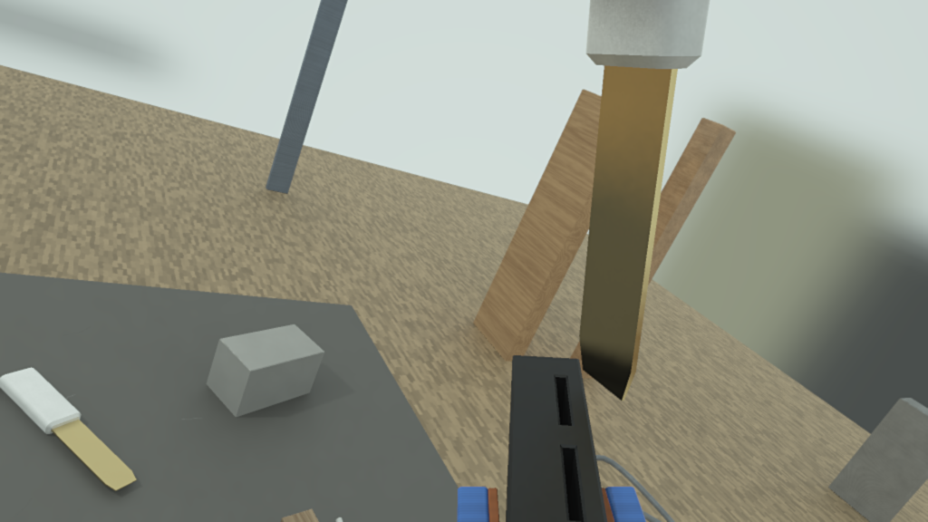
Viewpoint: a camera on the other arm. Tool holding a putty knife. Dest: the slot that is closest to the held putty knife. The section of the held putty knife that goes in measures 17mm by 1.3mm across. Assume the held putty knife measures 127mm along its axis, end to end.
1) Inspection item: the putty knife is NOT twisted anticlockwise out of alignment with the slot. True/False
False

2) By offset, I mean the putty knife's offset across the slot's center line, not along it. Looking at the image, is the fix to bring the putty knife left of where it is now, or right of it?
The fix is to bring it left.

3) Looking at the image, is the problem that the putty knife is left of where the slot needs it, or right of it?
It's right of it.

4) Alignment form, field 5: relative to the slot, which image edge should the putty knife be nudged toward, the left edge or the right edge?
Left edge

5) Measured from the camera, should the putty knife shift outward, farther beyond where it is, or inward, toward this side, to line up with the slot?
Inward

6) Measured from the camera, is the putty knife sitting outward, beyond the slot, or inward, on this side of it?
Outward
